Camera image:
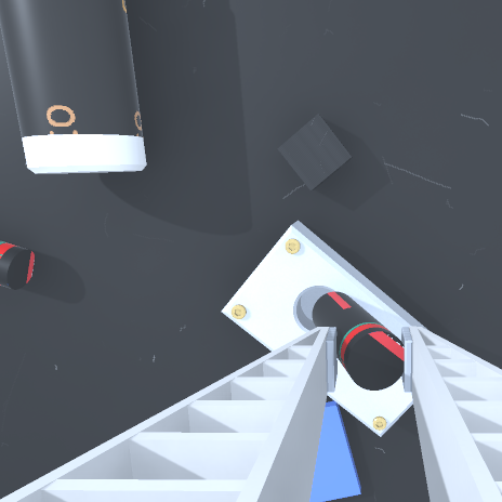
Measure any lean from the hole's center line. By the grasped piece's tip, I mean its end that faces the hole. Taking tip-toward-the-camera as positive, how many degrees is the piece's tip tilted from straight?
-6 degrees
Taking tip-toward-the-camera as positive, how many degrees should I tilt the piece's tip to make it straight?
6 degrees
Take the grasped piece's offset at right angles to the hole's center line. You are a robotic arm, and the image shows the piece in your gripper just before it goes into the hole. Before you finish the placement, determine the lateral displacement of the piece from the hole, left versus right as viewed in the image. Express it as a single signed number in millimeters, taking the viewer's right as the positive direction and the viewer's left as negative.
+5.9 mm
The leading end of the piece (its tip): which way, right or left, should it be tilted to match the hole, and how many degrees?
Right, 15°
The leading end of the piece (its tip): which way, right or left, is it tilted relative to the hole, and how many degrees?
Left, 15°
